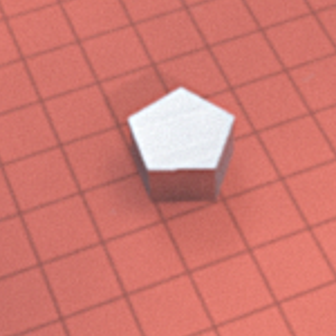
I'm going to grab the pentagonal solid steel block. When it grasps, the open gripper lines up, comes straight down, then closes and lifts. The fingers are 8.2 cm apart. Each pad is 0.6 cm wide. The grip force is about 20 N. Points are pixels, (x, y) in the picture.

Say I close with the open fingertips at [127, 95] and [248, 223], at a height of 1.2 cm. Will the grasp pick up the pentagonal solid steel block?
Yes.
